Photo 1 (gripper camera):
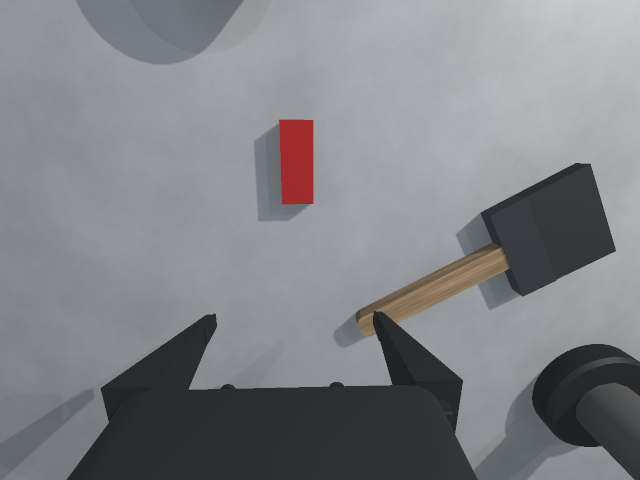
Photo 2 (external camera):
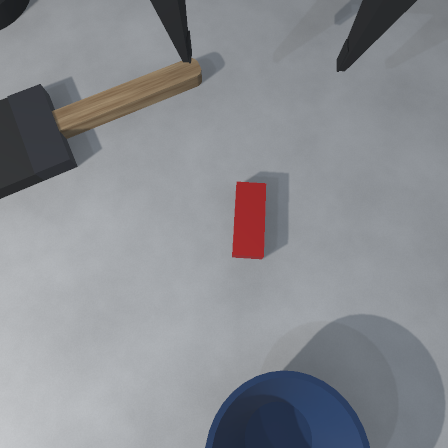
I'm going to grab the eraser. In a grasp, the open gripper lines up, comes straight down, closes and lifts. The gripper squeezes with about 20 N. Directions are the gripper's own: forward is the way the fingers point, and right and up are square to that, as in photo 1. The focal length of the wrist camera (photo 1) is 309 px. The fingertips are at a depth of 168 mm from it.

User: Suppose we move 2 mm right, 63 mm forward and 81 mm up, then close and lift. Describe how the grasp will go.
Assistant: It's held firmly, and lifts cleanly.

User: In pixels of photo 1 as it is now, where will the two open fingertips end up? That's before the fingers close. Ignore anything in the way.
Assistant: [235, 162] and [363, 161]

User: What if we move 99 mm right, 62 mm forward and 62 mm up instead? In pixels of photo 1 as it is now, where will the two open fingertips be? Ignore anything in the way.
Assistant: [380, 188] and [502, 187]
